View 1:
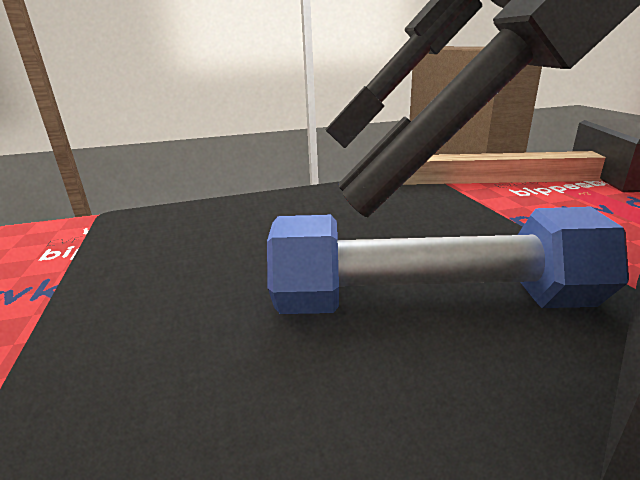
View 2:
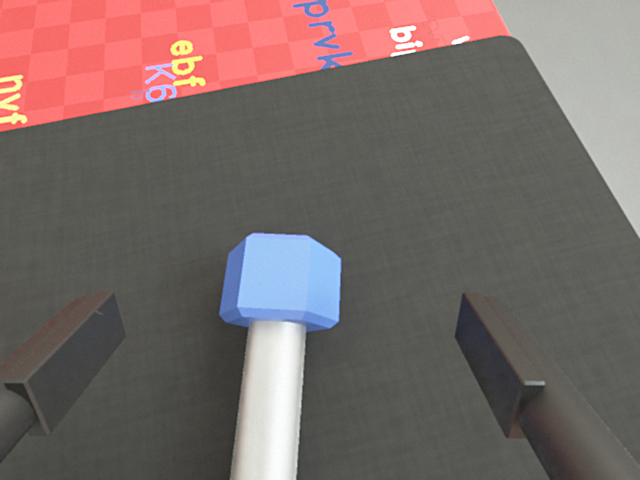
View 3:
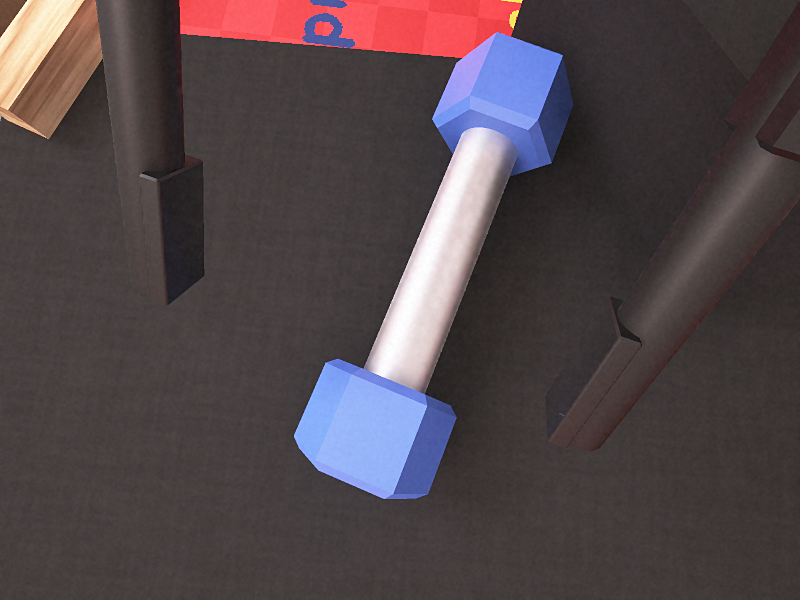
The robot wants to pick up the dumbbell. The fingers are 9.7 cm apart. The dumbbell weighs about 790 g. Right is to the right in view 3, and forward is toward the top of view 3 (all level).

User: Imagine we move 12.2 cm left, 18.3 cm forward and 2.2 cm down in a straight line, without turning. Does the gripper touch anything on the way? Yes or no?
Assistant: No
